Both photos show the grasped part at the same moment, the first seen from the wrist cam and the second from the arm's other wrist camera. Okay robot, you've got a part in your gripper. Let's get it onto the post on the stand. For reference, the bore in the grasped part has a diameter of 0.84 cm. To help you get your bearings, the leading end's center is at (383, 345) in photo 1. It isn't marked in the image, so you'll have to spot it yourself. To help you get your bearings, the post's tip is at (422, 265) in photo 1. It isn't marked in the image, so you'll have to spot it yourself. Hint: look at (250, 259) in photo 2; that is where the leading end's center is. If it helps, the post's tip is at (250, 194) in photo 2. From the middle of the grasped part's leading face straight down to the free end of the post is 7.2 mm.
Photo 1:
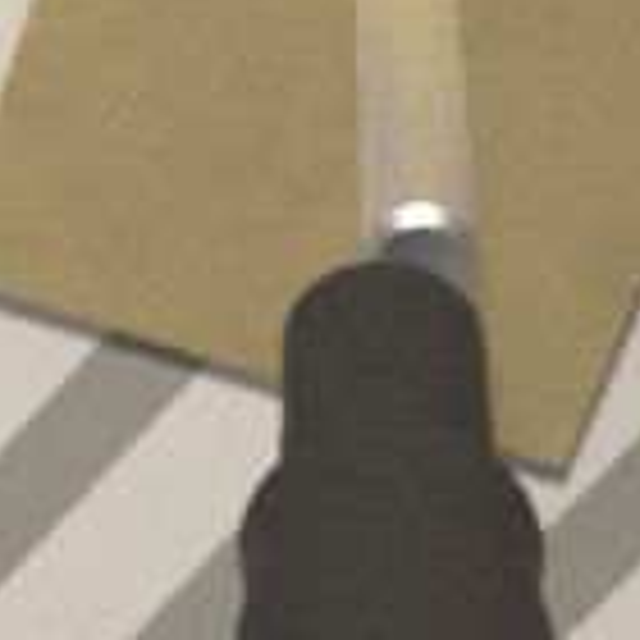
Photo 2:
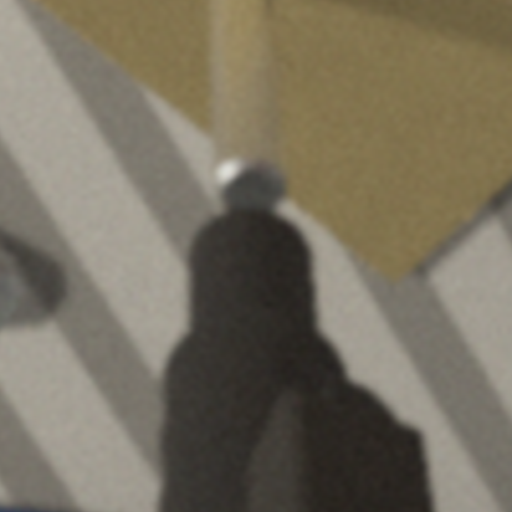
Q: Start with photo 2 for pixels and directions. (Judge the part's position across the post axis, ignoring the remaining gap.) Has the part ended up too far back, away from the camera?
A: Yes
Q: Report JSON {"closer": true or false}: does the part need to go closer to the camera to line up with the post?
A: {"closer": true}
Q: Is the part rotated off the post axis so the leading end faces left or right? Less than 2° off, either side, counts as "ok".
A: ok
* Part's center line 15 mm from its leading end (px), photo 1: (389, 504)
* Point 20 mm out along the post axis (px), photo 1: (434, 465)
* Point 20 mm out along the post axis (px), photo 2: (254, 317)
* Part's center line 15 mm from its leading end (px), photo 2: (254, 358)
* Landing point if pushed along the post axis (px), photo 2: (249, 218)
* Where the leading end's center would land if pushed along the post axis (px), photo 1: (380, 278)
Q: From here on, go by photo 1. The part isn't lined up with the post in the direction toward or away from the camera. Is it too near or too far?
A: Too far
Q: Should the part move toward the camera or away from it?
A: toward
